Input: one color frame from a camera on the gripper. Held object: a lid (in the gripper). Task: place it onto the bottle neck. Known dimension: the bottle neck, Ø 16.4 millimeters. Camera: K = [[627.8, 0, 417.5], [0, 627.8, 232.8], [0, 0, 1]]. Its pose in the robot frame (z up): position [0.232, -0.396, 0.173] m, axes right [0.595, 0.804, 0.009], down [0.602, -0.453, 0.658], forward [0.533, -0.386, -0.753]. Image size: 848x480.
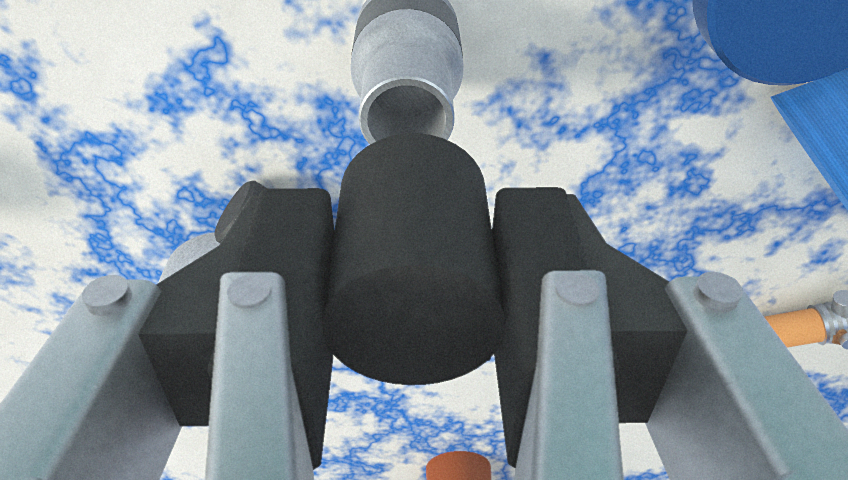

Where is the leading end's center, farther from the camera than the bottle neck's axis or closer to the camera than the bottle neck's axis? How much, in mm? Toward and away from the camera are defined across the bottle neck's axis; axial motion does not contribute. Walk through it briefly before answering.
Leading end at x=413, y=194, bottle neck at x=406, y=121
Gap along the axis ≈ 17.3 mm
Pushed straight on, it lands at x=412, y=132
Its miss has a component of 11.5 px farther from the camera
Scale that way ≈ 5.04 px/mm
Offset = 11.5 / 5.04 = 2.3 mm
=> 2.3 mm farther

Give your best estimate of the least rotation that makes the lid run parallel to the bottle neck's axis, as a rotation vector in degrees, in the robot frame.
[0, 0, 0]

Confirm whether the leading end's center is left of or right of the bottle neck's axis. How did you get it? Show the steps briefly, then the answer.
Leading end at x=413, y=194, bottle neck at x=406, y=121
Gap along the axis ≈ 17.3 mm
Pushed straight on, it lands at x=412, y=132
Its miss has a component of 6.2 px right
Scale that way ≈ 5.83 px/mm
Offset = 6.2 / 5.83 = 1.1 mm
=> Right

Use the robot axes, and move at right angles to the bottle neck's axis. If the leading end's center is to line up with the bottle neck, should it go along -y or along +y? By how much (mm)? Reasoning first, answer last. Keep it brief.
Move right ≈ -1.1 mm, along [0.60, 0.80, 0.00]
Move farther from the camera ≈ -2.3 mm, along [0.80, -0.60, 0.00]
y: -1.1 × 0.8 + -2.3 × -0.6 = 0.5 mm
=> 0.5 mm +y

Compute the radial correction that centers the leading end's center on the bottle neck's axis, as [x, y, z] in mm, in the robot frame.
[-2.5, 0.5, 0.0]

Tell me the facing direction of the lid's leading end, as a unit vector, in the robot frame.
[0.00, 0.00, -1.00]

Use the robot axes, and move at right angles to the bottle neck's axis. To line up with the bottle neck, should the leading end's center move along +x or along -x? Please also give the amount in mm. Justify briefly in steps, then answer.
Move right ≈ -1.1 mm, along [0.60, 0.80, 0.00]
Move farther from the camera ≈ -2.3 mm, along [0.80, -0.60, 0.00]
x: -1.1 × 0.6 + -2.3 × 0.8 = -2.5 mm
=> 2.5 mm -x

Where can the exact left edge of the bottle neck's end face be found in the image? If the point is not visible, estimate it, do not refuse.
x=358, y=120

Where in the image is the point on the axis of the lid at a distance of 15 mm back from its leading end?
x=413, y=262

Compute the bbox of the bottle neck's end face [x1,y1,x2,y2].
[358, 77, 454, 160]

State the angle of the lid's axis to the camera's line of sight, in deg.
38

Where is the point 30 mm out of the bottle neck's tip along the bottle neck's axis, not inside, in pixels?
x=405, y=238

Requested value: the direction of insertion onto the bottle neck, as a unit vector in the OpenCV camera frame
[-0.01, -0.66, 0.75]

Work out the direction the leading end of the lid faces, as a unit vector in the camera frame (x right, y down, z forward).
[-0.01, -0.66, 0.75]

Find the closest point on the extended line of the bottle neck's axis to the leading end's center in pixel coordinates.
x=406, y=181

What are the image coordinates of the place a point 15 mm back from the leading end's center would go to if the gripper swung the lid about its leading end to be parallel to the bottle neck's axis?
x=413, y=262

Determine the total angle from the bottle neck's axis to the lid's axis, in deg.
0
